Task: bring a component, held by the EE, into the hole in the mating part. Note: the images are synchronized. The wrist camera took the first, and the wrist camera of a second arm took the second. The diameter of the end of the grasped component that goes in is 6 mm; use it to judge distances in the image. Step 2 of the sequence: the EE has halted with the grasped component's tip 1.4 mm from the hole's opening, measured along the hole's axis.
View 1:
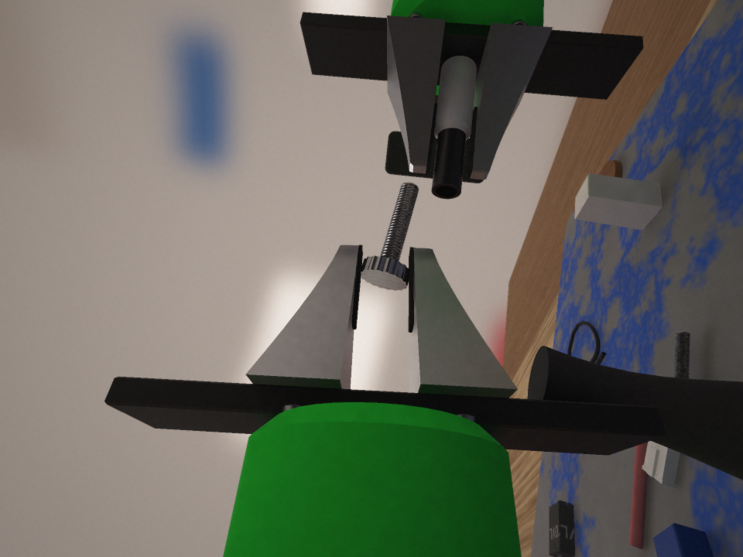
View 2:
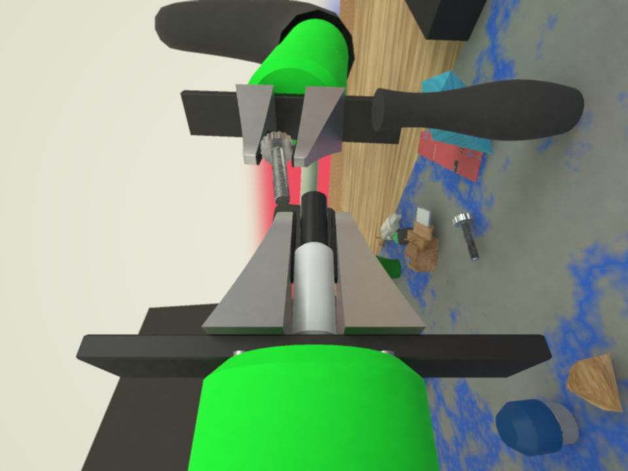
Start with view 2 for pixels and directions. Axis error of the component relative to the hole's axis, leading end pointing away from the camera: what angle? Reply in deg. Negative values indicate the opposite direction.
-3.9
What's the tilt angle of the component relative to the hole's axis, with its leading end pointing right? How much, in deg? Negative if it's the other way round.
6.9
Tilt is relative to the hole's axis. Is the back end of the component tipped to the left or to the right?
left
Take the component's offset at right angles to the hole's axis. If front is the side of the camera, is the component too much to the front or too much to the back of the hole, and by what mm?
Too much to the back, 3.2 mm.
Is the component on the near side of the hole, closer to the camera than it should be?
No
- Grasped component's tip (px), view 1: x=410, y=187
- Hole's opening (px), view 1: x=446, y=191
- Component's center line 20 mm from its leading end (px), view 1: x=394, y=242
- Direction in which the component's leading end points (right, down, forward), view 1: [0.27, -0.90, 0.34]
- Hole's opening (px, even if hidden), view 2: x=313, y=199
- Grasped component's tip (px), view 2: x=282, y=201
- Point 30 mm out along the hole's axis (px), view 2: x=313, y=143
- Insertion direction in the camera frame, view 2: [0.00, 0.83, -0.56]
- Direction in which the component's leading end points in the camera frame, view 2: [0.12, 0.79, -0.60]
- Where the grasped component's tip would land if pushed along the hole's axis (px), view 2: x=282, y=204
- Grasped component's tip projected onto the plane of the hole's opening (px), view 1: x=410, y=183
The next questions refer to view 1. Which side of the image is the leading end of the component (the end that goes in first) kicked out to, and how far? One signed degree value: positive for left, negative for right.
-7.0°
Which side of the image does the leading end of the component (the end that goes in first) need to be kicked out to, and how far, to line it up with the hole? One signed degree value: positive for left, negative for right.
7.0°
